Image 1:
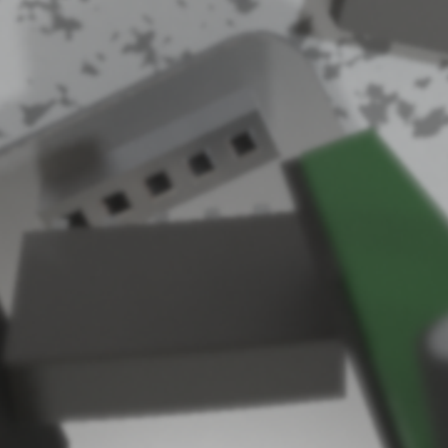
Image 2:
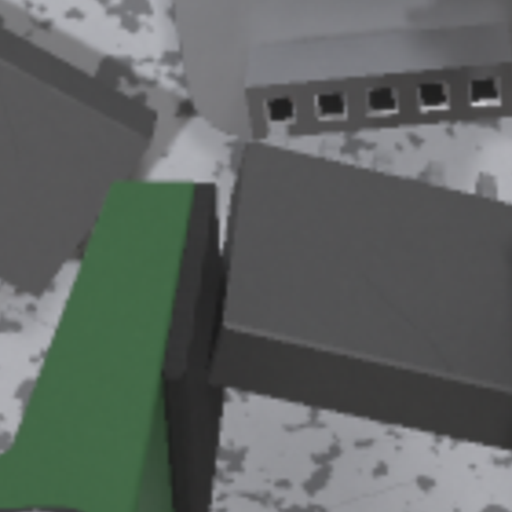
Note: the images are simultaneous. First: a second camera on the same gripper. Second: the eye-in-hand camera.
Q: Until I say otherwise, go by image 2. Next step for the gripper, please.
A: Turn the grasped part 23° counterclockwise, as seen from its rear end. Then guide it straight in.
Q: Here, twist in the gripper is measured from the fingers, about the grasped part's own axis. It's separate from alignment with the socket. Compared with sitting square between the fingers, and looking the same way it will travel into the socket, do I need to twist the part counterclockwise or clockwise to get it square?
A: counterclockwise
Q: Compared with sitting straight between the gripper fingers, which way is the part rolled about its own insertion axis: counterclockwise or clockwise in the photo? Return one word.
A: clockwise
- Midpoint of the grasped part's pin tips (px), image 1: (161, 219)
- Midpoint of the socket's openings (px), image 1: (158, 185)
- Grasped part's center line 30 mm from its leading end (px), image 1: (176, 372)
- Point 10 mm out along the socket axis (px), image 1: (162, 223)
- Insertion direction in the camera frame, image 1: [-0.05, -0.18, 0.98]
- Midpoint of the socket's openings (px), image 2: (381, 101)
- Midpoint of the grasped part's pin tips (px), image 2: (382, 155)
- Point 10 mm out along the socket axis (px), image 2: (382, 158)
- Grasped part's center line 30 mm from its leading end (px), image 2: (382, 376)
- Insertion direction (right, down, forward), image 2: [0.00, -0.43, 0.90]
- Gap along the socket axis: 9.2 mm
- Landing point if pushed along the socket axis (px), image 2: (382, 103)
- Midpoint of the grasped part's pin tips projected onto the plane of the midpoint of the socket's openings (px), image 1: (158, 184)
